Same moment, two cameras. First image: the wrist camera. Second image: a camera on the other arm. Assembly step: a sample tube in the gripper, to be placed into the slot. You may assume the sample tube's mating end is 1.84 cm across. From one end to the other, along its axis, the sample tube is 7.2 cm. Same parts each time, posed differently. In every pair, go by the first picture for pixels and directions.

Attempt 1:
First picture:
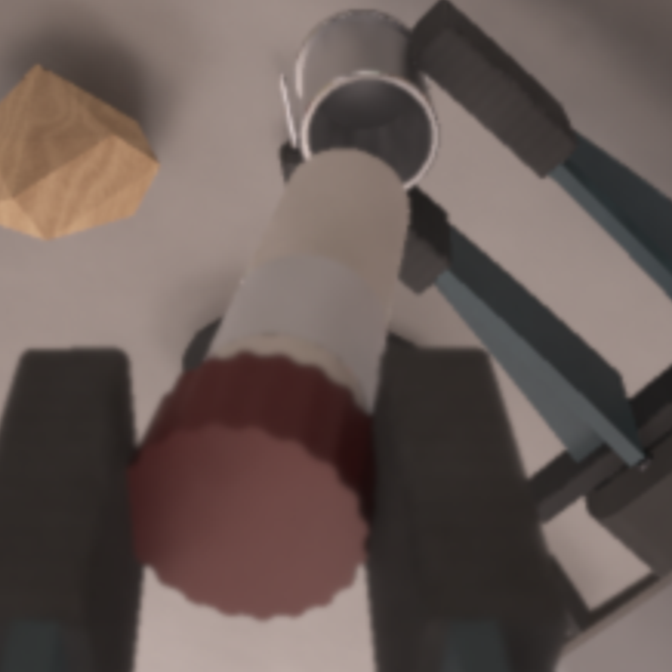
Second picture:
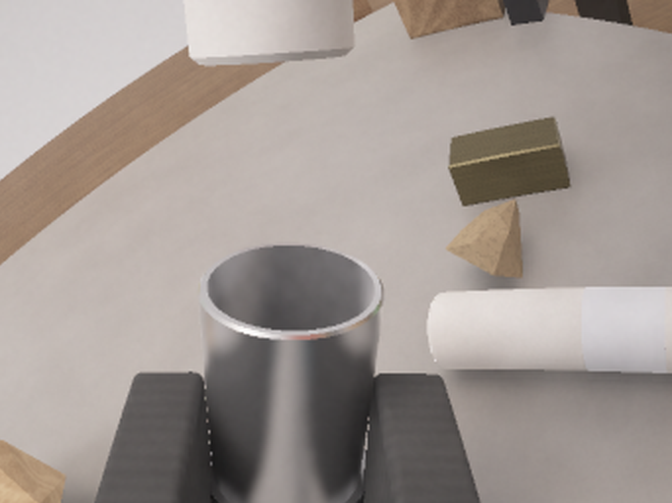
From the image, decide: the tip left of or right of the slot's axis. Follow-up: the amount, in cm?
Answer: Left, 0.45 cm
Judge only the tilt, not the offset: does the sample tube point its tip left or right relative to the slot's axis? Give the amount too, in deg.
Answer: Right, 8 deg
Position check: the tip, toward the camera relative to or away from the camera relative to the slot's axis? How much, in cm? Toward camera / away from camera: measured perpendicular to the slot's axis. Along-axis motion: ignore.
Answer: Toward, 0.09 cm
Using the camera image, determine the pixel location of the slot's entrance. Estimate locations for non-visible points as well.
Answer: [370, 137]
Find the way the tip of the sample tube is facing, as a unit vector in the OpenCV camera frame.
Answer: [0.23, -0.61, 0.75]

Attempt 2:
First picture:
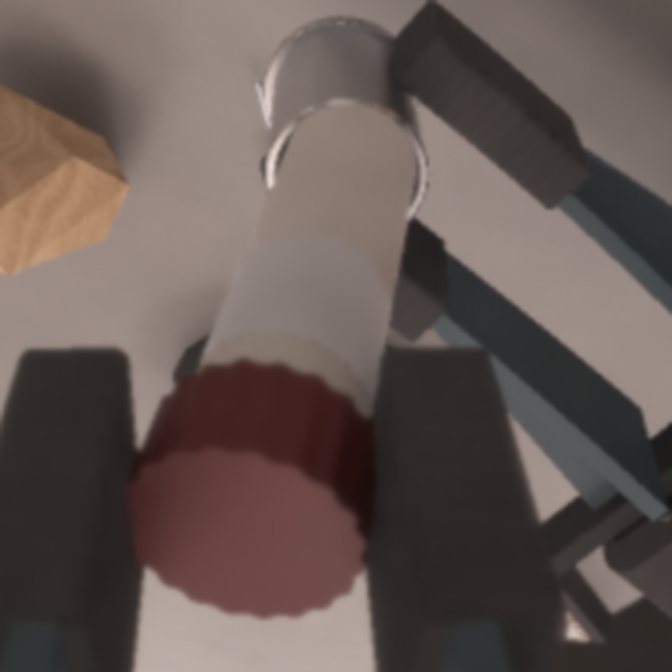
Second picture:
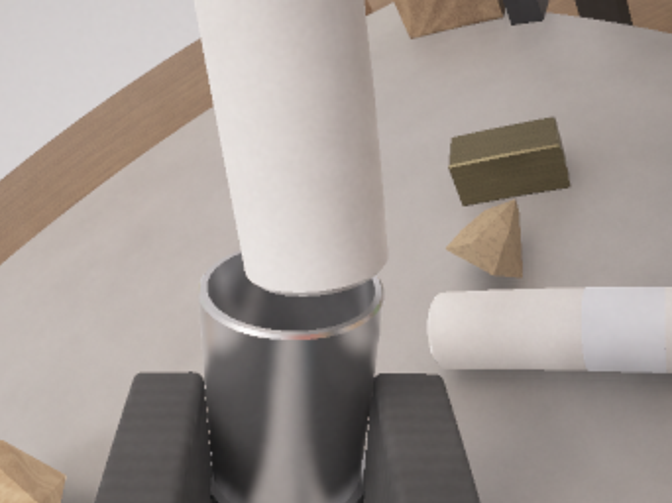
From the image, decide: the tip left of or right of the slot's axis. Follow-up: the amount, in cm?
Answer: Right, 0.10 cm
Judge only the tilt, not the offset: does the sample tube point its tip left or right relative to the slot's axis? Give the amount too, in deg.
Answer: Right, 10 deg
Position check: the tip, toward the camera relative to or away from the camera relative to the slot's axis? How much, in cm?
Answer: Toward, 0.36 cm
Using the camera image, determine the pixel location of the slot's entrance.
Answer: [347, 176]
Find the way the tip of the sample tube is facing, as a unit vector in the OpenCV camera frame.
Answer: [0.24, -0.71, 0.67]

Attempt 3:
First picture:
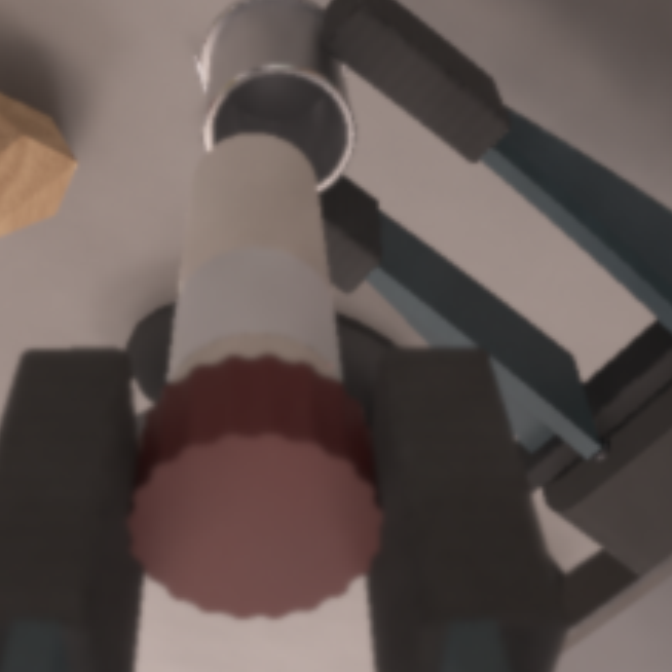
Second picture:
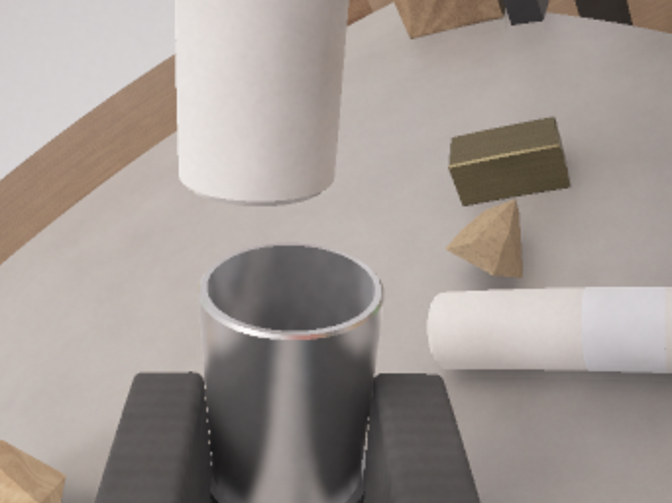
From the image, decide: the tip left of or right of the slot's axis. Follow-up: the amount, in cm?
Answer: Left, 0.41 cm
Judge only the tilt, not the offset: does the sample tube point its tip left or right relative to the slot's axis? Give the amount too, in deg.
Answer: 0 deg
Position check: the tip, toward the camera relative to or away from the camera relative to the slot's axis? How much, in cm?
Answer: Away, 0.23 cm
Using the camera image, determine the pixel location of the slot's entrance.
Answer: [279, 136]
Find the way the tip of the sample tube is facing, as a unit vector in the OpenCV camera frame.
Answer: [0.03, -0.65, 0.76]

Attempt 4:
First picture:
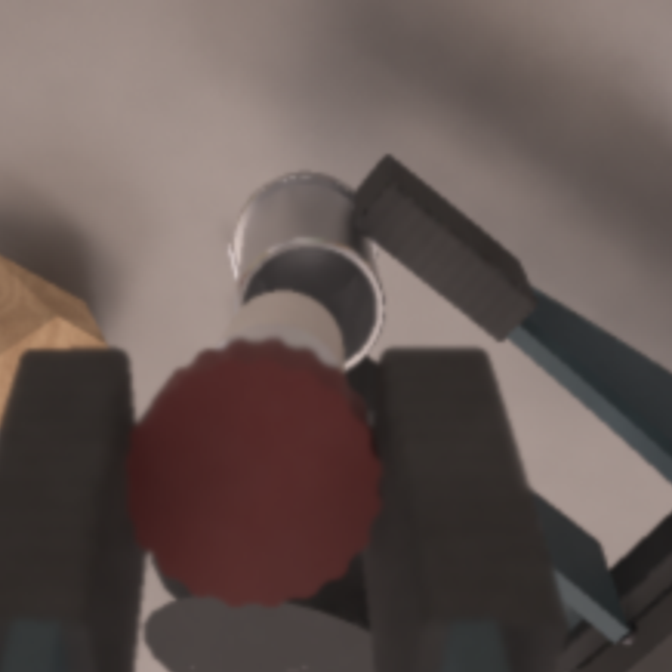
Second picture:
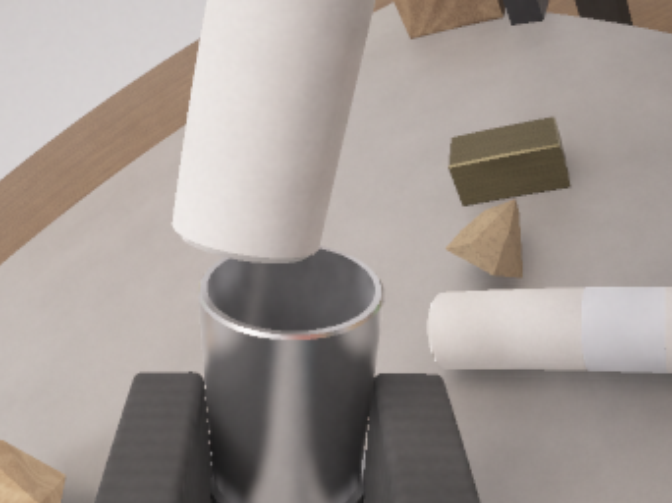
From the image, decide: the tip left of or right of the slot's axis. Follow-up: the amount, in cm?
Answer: Left, 0.43 cm
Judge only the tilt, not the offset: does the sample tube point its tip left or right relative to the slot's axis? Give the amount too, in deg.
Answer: Right, 2 deg
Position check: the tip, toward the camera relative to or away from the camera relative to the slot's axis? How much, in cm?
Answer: Away, 0.40 cm
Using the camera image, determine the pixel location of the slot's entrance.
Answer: [310, 311]
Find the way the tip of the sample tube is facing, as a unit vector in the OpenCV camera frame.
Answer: [0.10, -0.29, 0.95]

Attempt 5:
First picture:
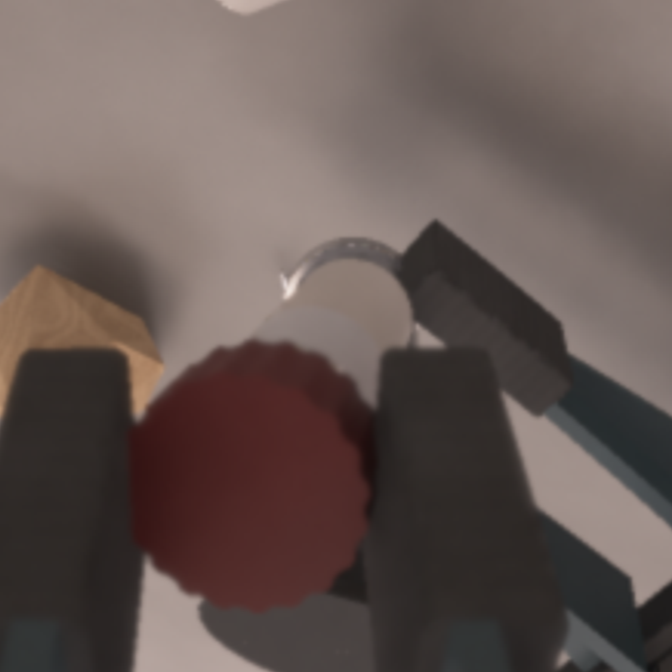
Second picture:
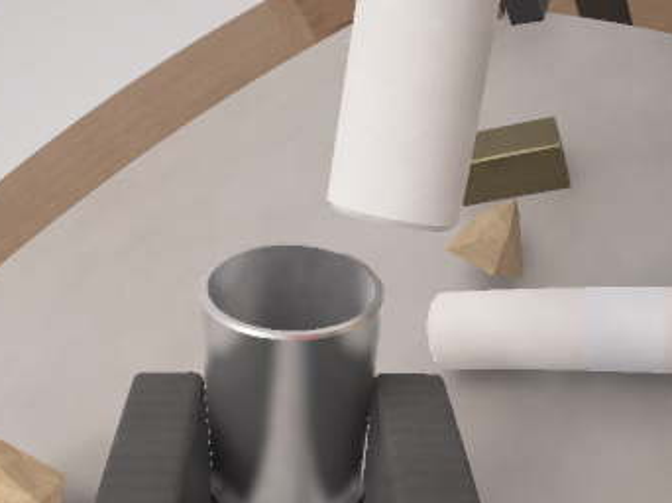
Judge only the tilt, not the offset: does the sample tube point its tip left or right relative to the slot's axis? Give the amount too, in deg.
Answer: Right, 8 deg
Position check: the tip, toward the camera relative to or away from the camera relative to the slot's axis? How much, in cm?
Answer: Toward, 1.75 cm
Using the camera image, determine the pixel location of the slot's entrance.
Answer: [352, 398]
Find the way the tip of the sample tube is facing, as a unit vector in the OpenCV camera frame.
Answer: [0.26, -0.36, 0.90]
